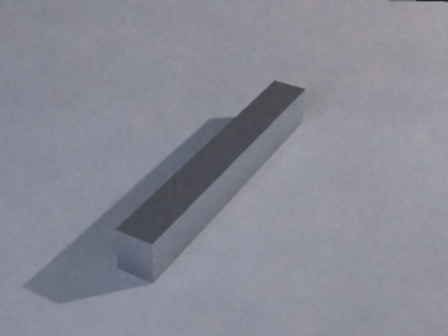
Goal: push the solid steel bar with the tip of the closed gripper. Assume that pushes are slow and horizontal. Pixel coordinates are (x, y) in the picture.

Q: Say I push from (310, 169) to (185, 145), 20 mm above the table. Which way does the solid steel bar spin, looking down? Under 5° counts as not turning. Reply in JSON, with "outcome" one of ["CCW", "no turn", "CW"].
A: {"outcome": "CCW"}
